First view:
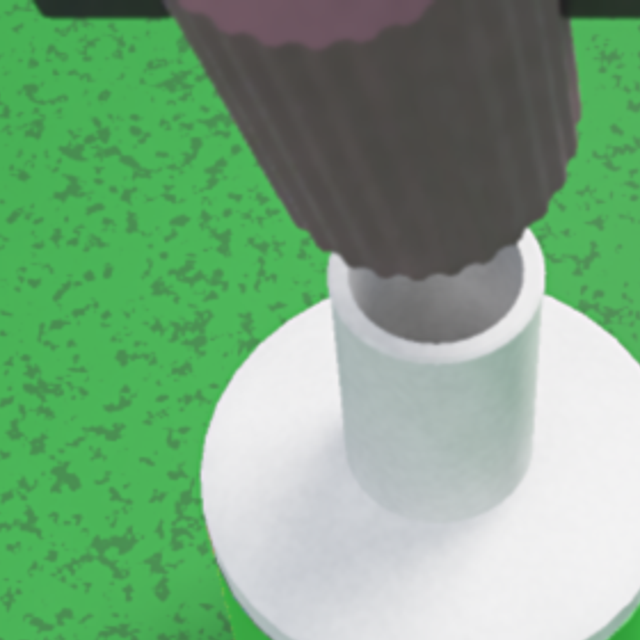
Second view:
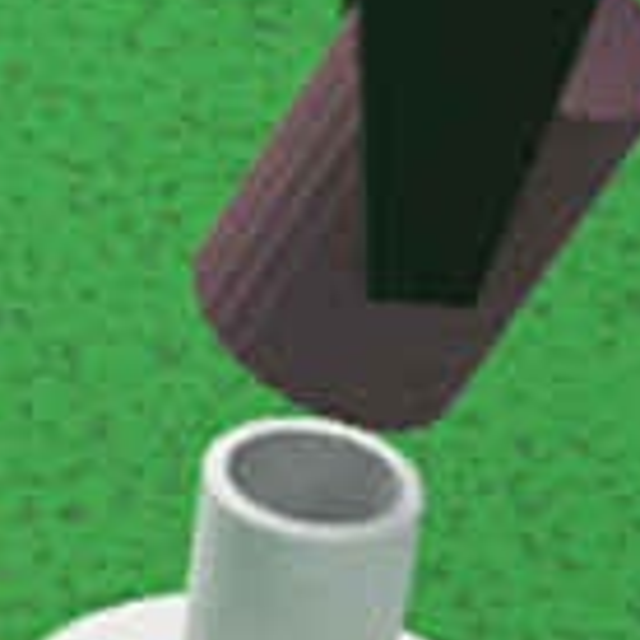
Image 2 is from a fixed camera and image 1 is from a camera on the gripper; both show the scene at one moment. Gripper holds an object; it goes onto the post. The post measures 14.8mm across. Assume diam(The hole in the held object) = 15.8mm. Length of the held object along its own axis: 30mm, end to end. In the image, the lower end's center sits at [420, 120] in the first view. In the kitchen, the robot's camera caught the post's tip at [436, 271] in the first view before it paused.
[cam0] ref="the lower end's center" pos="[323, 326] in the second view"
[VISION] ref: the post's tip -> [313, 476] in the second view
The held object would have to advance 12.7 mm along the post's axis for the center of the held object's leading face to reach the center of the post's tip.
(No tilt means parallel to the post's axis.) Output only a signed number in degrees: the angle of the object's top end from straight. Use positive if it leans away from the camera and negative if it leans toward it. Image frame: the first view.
-20

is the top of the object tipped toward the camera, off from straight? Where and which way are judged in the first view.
yes

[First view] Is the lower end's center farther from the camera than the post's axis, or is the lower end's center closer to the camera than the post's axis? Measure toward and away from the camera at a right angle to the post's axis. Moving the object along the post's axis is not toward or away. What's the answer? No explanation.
farther

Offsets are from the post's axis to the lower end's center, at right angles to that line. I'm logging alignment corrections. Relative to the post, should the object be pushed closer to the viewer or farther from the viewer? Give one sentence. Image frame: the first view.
It should be pushed closer to the viewer.

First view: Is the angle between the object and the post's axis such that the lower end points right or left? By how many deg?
8° right

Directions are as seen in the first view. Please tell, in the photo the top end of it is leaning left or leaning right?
left
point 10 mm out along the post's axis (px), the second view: [331, 354]
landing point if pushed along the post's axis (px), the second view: [301, 481]
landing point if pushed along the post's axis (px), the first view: [424, 260]

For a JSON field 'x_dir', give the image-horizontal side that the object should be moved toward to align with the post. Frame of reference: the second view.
right

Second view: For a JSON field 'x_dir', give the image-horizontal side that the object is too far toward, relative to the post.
left
